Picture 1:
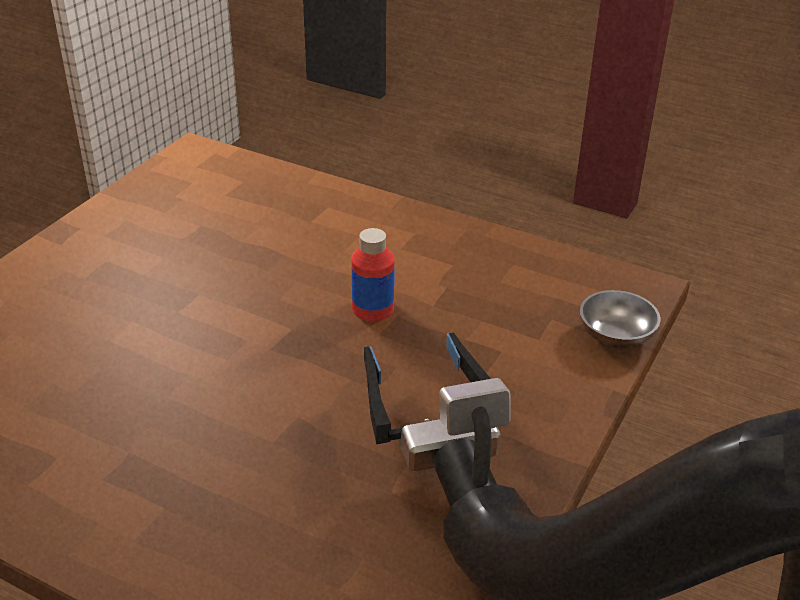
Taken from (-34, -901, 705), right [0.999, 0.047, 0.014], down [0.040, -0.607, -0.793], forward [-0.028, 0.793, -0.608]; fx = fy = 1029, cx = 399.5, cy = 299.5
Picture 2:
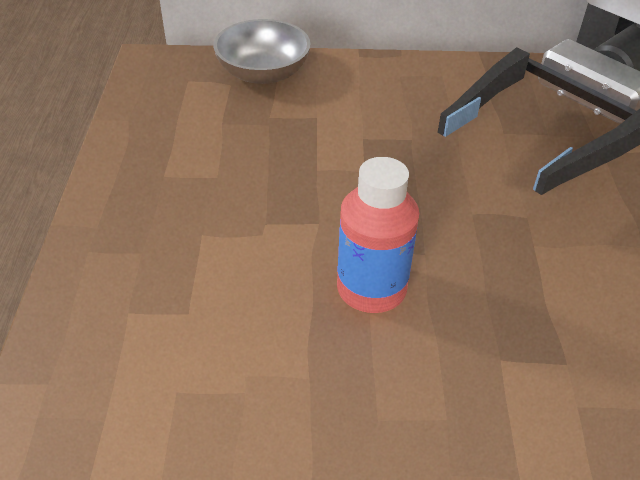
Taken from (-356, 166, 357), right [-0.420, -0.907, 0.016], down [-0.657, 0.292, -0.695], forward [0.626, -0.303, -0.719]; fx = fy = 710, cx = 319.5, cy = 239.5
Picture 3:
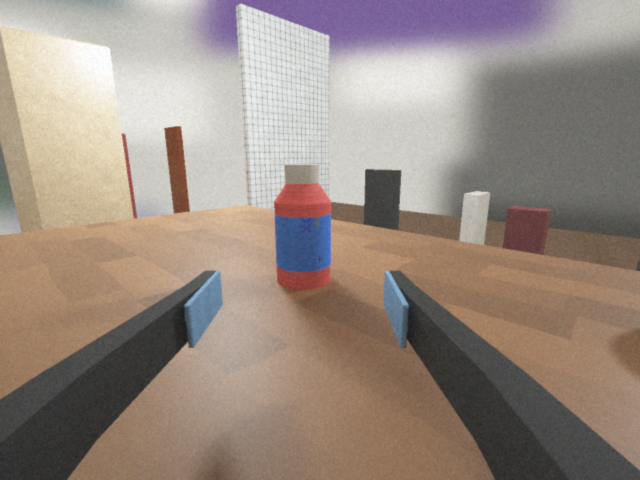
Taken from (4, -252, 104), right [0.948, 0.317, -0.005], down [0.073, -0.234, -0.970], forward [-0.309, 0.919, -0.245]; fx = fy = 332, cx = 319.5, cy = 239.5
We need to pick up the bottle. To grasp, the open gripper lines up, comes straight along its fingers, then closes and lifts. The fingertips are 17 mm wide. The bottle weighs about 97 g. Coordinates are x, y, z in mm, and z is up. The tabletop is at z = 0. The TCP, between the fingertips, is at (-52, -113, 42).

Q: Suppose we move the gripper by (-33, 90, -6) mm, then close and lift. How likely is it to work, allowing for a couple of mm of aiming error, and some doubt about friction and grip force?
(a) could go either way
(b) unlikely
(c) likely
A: b

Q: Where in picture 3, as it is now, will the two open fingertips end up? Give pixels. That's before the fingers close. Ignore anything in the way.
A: (253, 246) and (355, 246)
